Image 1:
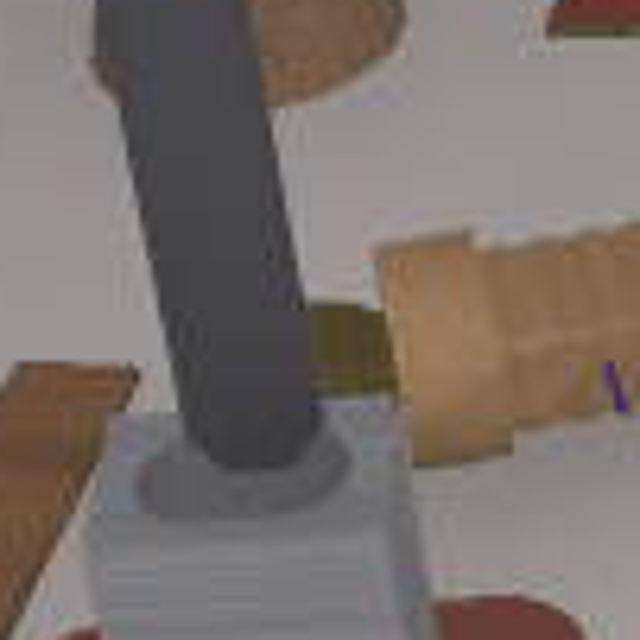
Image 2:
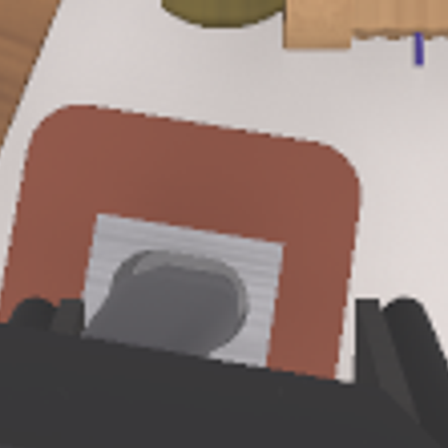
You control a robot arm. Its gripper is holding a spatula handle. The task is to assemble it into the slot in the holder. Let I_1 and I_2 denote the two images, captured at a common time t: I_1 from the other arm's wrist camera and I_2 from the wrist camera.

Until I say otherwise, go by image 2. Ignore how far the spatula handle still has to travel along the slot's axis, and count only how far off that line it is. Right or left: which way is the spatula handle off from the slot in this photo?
It's off to the right.
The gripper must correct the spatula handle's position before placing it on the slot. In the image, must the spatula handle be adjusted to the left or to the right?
To the left
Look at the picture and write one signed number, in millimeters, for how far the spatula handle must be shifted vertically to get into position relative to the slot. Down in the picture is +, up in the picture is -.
+1 mm
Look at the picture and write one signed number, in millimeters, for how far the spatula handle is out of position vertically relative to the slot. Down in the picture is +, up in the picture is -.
-1 mm
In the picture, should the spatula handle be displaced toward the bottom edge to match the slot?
Yes
